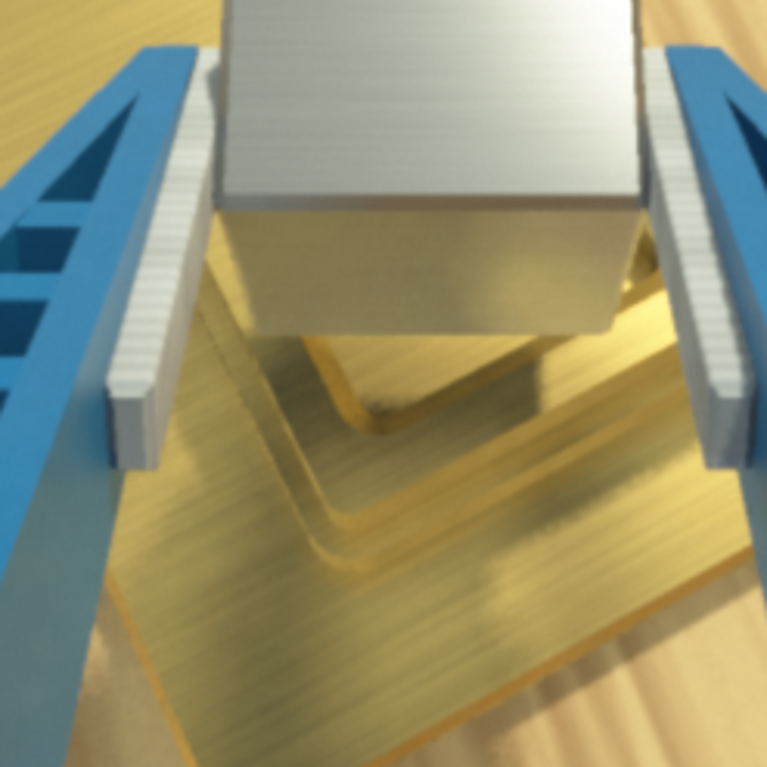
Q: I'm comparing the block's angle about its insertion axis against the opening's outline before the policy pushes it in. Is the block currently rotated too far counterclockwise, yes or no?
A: No.
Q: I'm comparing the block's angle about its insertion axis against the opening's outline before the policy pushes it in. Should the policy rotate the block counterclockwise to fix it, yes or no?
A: Yes.
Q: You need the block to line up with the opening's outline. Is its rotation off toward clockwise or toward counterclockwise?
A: It's off toward clockwise.
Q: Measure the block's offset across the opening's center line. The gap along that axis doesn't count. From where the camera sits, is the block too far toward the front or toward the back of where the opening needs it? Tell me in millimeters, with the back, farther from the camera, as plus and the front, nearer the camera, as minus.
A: -4 mm
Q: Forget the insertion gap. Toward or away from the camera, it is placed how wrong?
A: Too much toward the camera
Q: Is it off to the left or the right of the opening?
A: left
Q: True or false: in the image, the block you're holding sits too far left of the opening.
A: True
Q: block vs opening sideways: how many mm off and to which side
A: 3 mm, left
